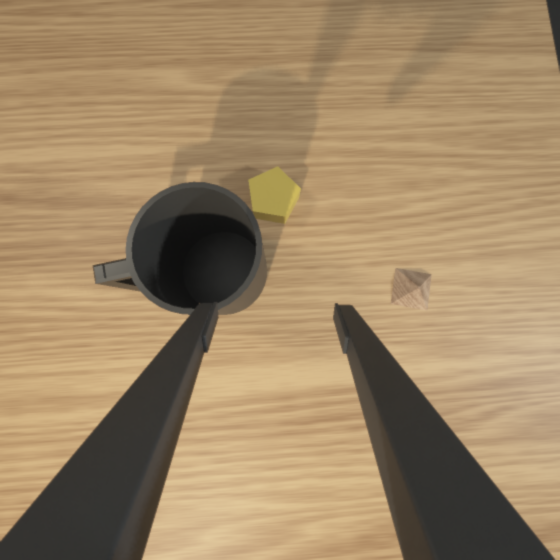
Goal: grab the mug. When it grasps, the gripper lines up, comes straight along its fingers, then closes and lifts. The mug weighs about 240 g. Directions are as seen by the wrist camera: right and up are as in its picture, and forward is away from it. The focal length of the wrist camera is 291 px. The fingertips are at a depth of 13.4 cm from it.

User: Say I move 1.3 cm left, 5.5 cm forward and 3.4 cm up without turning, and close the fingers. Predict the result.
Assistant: It's held firmly, and lifts cleanly.

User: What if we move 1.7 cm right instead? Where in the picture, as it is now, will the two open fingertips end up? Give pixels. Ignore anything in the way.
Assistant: (256, 309) and (371, 310)

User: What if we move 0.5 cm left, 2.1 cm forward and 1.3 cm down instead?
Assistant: (216, 329) and (316, 330)
